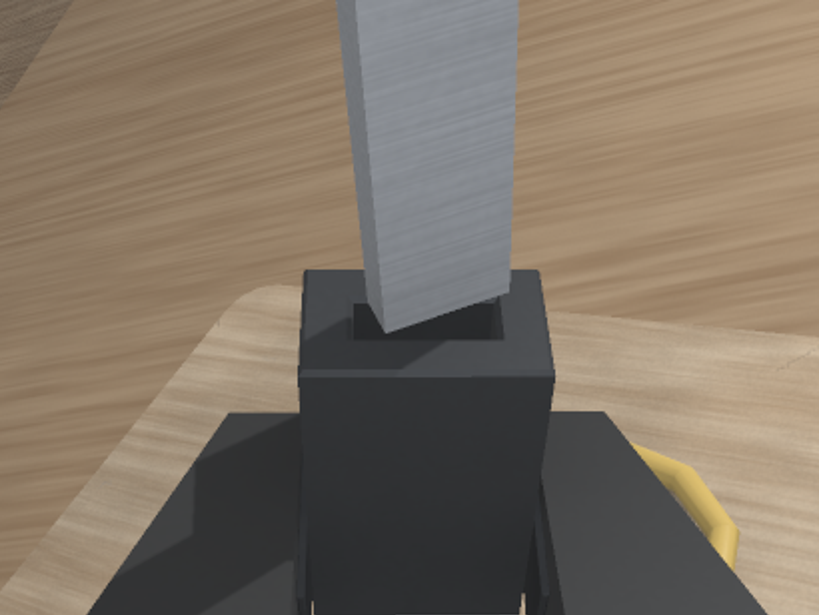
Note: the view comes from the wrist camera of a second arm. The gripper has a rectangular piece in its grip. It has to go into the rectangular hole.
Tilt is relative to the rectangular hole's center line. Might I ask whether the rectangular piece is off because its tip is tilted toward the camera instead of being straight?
No
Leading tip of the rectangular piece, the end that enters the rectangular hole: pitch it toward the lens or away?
Toward the lens
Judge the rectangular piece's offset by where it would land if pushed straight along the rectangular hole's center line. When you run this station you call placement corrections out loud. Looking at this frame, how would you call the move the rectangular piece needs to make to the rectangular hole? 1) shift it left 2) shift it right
1
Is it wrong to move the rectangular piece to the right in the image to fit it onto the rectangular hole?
Yes
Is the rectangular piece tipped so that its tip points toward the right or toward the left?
Its tip points toward the right.
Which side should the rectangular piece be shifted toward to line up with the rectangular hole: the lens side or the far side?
the lens side
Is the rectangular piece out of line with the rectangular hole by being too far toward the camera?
No
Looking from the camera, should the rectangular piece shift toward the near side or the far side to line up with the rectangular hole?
Near side
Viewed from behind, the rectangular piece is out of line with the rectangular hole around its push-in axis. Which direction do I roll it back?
Clockwise
